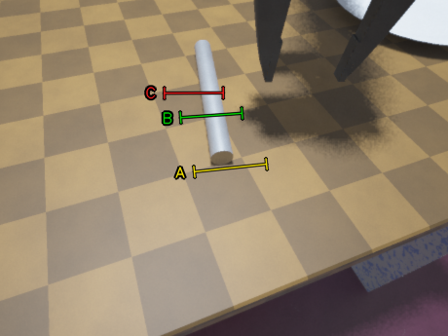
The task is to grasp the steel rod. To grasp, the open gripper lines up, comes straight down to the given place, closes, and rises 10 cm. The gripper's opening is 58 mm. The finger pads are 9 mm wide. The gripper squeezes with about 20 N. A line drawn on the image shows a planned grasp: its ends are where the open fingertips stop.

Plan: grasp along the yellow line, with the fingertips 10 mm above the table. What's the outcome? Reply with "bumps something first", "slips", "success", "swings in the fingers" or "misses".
misses
